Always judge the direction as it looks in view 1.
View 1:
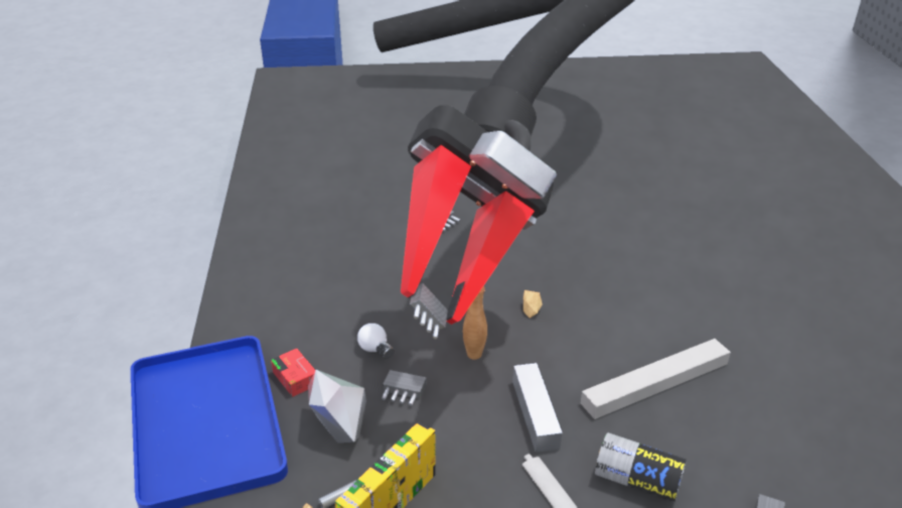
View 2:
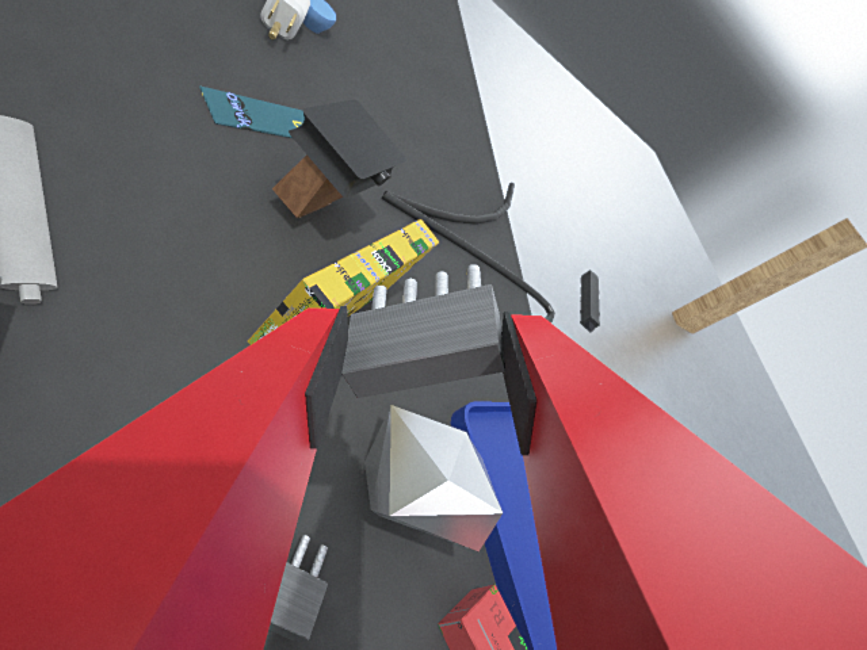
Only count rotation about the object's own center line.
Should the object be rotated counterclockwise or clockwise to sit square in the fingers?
Counterclockwise

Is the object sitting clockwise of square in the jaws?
Yes
